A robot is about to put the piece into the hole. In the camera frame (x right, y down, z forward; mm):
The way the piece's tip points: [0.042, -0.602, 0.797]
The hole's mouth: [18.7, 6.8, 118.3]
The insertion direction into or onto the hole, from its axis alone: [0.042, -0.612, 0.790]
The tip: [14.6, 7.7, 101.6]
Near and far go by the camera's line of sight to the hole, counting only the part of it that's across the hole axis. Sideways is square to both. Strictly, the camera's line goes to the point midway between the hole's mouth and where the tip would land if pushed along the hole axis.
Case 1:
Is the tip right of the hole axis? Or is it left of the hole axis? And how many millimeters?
1.7 mm left
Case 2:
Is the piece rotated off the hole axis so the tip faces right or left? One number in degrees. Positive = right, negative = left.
0
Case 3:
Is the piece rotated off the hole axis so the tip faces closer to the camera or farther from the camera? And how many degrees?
1 deg farther
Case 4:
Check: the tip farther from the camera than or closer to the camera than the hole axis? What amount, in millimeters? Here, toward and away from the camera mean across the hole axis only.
10.0 mm closer
